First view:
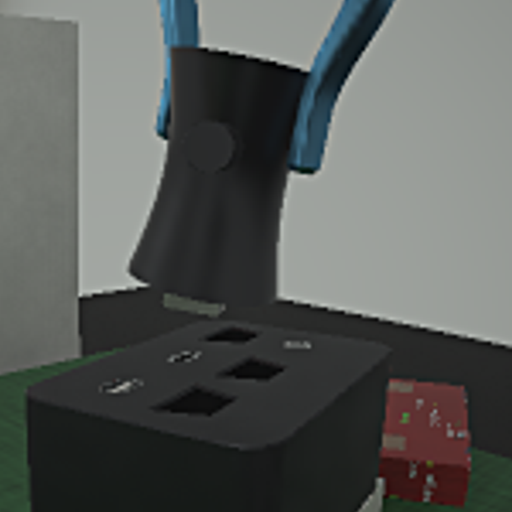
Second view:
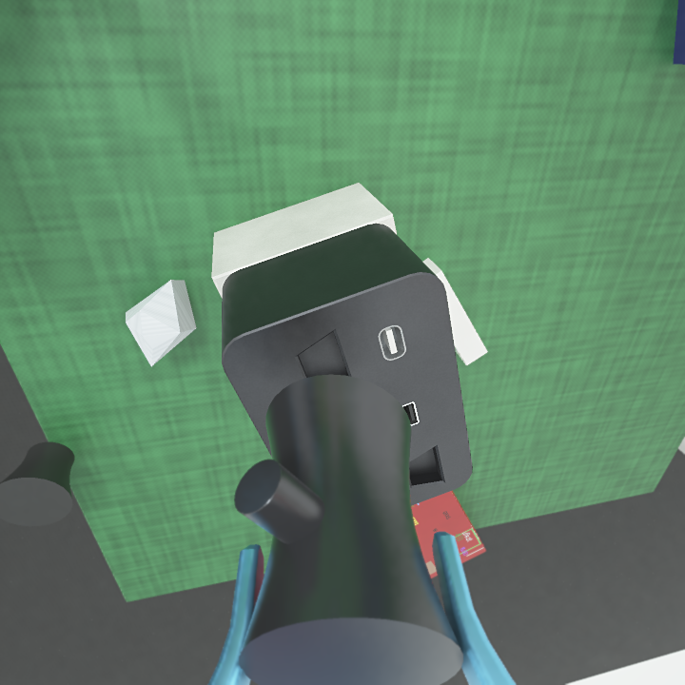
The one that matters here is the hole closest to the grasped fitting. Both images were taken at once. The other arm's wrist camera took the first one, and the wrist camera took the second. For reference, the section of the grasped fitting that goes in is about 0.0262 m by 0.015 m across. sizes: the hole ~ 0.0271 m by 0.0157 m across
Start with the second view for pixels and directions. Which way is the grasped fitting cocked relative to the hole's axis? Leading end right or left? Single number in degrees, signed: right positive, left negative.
11
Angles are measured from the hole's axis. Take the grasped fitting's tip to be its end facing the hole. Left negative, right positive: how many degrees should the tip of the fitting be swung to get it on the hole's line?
-11°
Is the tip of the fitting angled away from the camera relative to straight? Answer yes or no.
no
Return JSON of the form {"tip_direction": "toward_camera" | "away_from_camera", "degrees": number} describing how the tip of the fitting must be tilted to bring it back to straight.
{"tip_direction": "away_from_camera", "degrees": 3}
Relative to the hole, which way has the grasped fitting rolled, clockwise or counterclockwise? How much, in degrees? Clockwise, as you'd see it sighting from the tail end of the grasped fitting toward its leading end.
Counterclockwise, 17°
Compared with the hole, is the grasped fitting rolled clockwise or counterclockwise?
Counterclockwise
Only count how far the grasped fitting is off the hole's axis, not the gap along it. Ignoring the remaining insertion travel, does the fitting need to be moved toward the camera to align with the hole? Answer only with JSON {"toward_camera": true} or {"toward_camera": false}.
{"toward_camera": false}
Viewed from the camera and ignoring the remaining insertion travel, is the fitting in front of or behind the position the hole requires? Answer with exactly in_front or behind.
in_front
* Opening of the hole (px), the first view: [198, 401]
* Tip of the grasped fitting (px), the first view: [198, 304]
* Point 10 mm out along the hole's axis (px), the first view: [199, 368]
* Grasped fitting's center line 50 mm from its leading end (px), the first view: [234, 130]
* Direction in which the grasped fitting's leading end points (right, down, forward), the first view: [-0.18, 0.93, 0.31]
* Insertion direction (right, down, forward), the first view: [0.00, 0.97, 0.25]
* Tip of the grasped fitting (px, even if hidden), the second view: [339, 415]
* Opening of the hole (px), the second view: [324, 367]
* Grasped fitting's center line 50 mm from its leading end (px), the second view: [348, 572]
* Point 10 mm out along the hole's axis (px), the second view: [329, 383]
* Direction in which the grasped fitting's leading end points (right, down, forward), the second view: [-0.05, -0.61, 0.79]
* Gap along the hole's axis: 29.7 mm
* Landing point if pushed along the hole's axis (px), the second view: [322, 363]
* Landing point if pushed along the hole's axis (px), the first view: [195, 403]
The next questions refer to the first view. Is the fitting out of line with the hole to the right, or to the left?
left
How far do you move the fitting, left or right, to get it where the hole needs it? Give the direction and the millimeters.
0.9 mm right
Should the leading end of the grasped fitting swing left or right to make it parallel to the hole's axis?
Right
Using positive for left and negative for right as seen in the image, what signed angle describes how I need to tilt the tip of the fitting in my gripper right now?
-11°
